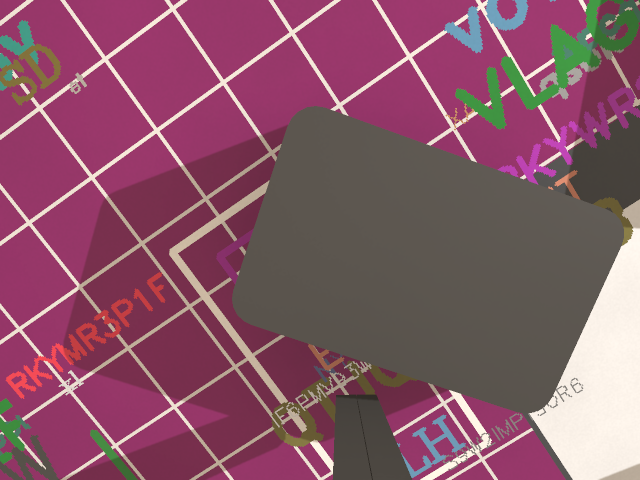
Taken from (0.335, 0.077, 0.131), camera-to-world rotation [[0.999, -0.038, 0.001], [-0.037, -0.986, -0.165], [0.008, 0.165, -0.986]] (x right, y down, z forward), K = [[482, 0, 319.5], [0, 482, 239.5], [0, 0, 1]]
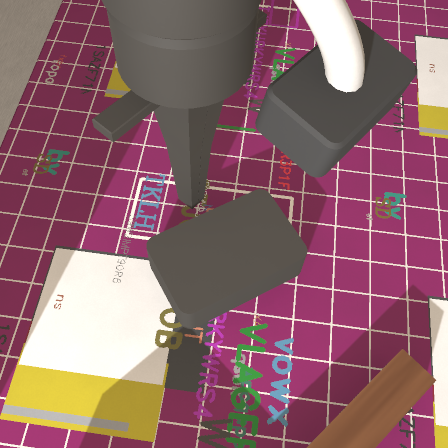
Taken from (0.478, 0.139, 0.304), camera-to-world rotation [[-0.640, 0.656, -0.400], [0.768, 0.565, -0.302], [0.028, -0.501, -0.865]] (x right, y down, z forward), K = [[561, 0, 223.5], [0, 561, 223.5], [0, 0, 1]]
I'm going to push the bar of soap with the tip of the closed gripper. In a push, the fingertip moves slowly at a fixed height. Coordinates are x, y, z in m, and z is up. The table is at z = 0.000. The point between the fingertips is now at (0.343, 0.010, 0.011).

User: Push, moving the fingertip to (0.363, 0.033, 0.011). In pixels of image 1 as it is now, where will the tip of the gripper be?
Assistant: (432, 325)

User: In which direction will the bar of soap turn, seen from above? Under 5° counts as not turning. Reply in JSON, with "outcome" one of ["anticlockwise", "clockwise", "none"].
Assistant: {"outcome": "anticlockwise"}

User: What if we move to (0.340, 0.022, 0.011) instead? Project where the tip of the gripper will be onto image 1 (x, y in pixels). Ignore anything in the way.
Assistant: (345, 370)

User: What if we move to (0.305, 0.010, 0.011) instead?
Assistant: (217, 416)
